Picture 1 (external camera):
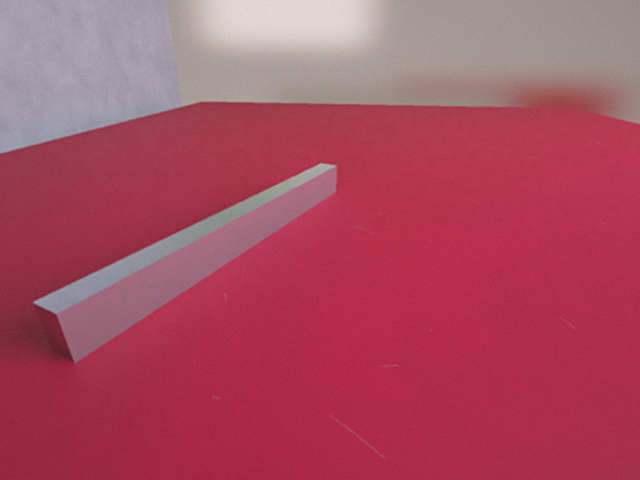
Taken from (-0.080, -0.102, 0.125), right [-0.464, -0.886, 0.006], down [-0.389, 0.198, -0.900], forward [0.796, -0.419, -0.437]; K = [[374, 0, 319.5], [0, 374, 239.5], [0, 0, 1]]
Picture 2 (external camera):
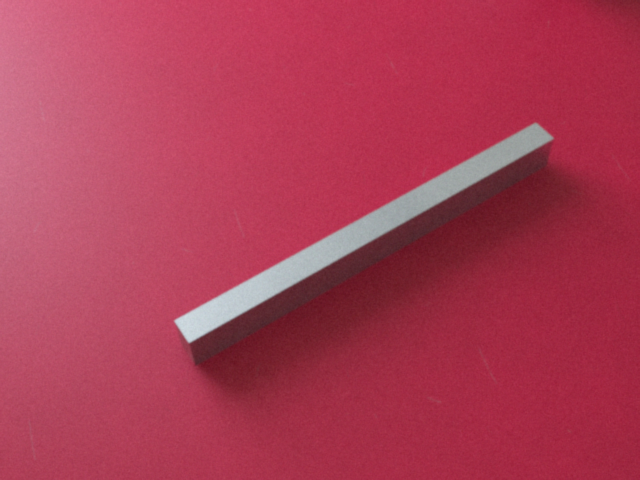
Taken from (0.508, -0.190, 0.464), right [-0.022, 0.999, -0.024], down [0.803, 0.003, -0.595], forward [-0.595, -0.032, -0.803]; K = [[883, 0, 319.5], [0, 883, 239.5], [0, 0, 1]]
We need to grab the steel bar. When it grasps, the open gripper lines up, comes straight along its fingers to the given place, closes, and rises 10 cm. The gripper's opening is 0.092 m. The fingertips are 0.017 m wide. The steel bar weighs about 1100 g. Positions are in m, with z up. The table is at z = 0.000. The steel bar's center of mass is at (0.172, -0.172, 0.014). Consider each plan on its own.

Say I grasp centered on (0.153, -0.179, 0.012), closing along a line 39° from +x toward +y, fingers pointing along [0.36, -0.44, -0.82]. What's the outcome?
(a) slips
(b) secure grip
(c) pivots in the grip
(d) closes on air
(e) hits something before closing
b

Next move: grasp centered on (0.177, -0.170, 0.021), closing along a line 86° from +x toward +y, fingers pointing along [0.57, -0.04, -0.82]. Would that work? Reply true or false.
false

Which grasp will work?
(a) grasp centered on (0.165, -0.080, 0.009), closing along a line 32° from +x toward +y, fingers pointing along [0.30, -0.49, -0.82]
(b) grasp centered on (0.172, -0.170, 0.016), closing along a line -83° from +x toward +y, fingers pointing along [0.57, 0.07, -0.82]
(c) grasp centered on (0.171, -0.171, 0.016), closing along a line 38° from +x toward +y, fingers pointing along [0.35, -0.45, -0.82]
(c)

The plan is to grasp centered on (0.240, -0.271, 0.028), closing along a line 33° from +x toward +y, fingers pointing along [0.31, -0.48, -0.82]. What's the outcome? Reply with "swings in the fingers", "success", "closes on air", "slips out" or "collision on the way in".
swings in the fingers

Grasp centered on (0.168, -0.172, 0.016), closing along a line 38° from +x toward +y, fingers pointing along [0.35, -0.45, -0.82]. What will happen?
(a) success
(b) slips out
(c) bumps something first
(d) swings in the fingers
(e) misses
a

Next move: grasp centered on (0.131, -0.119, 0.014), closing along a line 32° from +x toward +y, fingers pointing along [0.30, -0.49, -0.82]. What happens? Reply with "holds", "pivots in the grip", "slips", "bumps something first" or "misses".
pivots in the grip

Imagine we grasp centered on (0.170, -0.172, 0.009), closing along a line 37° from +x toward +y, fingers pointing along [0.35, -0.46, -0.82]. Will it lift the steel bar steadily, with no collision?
Yes

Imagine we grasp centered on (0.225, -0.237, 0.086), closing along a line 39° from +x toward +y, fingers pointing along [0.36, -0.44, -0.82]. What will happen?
The fingers miss it, and close on air.
